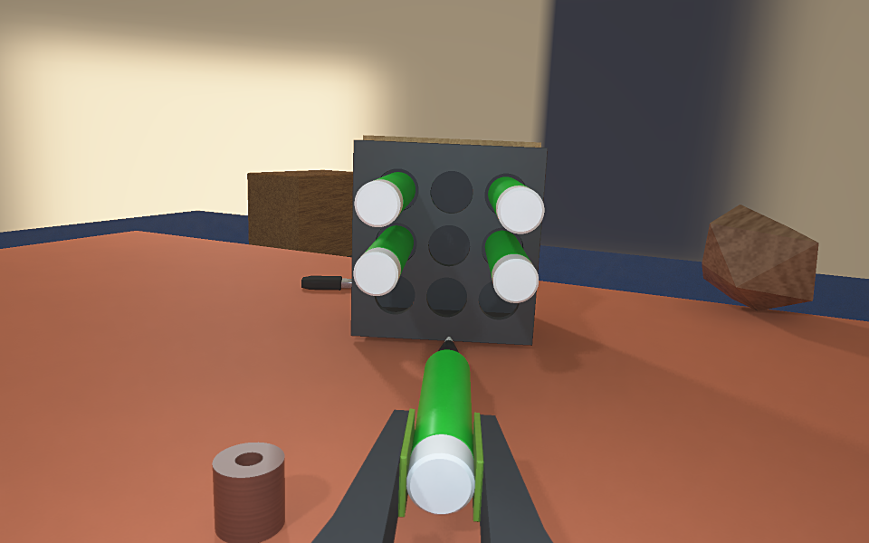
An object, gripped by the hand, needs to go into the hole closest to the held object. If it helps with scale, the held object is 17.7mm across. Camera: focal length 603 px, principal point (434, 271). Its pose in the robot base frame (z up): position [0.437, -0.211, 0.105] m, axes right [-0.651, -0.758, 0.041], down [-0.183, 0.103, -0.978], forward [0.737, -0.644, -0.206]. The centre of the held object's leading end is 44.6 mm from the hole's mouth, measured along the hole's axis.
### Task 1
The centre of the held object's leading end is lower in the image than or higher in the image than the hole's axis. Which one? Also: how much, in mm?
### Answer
Lower, 7.8 mm
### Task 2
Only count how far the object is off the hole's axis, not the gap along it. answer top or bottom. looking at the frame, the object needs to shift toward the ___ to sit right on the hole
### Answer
top
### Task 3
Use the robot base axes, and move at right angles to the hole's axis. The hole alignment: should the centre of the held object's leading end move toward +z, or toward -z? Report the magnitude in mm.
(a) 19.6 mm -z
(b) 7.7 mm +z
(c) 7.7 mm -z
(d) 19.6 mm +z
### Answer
b
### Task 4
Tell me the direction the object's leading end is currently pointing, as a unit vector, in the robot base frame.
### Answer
[0.73, -0.68, 0.00]
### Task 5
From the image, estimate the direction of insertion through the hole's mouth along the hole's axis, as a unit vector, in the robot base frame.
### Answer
[0.73, -0.68, 0.00]
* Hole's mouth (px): (446, 297)
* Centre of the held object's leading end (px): (449, 338)
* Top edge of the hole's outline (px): (446, 277)
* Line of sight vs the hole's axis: 14 degrees
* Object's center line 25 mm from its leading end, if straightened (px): (447, 357)
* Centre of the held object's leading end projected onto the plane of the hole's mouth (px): (450, 311)
